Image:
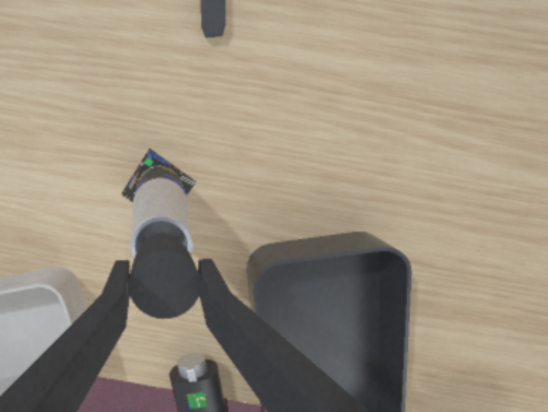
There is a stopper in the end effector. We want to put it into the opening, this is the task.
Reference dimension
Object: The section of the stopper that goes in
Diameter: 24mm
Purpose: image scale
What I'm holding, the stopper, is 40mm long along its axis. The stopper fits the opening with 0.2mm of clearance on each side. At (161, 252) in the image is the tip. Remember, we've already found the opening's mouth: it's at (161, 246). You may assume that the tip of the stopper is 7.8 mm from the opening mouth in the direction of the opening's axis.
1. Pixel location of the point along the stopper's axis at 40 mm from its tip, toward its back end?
(164, 286)

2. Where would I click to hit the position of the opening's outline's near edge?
(160, 220)

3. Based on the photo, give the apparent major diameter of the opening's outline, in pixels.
53 px

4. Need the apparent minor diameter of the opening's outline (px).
50 px

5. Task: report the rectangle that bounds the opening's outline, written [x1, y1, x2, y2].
[134, 220, 187, 271]

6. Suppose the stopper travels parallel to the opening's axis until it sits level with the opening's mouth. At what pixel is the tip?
(161, 246)

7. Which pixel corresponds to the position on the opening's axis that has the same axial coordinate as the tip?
(161, 252)

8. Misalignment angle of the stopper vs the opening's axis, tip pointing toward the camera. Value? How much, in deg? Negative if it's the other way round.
-3.4

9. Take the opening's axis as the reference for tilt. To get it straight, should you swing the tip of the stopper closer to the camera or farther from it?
closer

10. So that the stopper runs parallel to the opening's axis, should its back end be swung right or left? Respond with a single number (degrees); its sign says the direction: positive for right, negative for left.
-1.2

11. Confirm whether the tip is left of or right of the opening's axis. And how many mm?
0.0 mm
